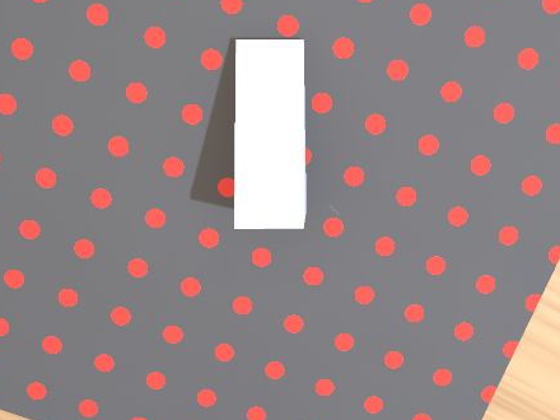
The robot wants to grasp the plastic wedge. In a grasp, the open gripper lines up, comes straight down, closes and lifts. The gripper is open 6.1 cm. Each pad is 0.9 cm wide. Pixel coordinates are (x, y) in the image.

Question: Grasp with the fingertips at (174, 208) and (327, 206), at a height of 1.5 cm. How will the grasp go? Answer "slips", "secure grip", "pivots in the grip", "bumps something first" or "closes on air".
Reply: secure grip
